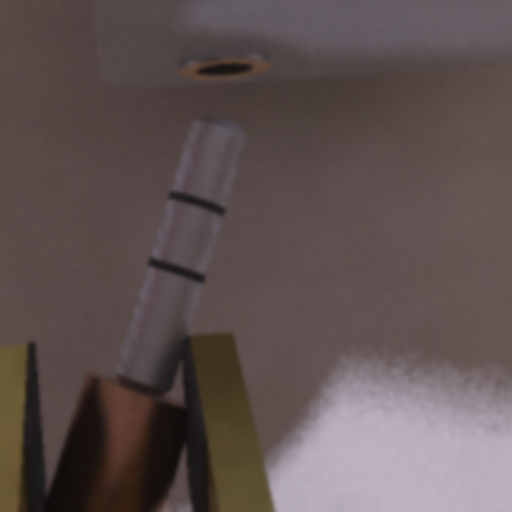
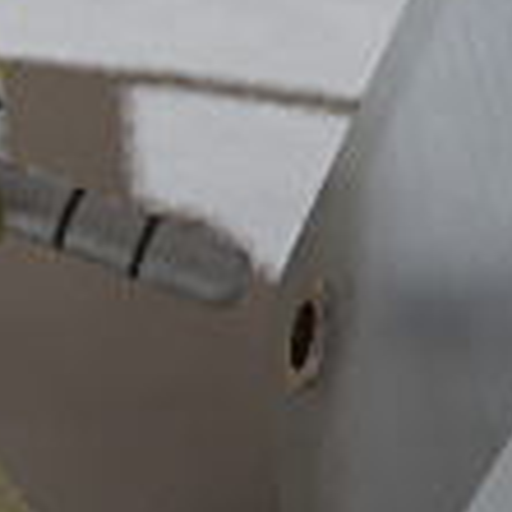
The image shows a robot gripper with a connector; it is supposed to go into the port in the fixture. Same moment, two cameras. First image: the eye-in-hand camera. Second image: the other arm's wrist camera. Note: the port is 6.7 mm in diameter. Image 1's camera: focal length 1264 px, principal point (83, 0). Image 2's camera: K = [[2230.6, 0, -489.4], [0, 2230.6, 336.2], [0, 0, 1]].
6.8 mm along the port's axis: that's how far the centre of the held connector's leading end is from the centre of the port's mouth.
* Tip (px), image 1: (221, 122)
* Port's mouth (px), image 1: (224, 69)
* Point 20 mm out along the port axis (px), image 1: (240, 244)
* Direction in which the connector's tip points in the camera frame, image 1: [0.31, -0.93, 0.21]
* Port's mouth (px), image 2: (302, 335)
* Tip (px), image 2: (242, 284)
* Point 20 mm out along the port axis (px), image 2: (91, 299)
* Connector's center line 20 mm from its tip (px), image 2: (40, 208)
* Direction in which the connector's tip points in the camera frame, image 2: [0.87, 0.37, -0.33]
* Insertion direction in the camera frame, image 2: [0.98, 0.17, -0.04]
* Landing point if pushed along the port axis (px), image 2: (315, 296)
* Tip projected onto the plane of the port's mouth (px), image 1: (216, 62)

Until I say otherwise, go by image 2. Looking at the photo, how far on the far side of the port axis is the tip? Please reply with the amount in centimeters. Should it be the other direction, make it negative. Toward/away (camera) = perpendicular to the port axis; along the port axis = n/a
-0.16

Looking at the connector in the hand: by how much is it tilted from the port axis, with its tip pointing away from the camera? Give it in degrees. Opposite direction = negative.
-18.3

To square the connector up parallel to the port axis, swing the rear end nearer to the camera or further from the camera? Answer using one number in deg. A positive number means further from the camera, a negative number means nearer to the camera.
-18.3

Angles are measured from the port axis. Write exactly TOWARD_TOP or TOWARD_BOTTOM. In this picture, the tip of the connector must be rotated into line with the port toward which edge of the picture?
TOWARD_TOP

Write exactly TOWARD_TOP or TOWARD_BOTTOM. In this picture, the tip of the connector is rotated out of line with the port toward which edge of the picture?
TOWARD_BOTTOM

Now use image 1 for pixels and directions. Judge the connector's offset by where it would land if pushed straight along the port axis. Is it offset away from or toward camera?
Toward
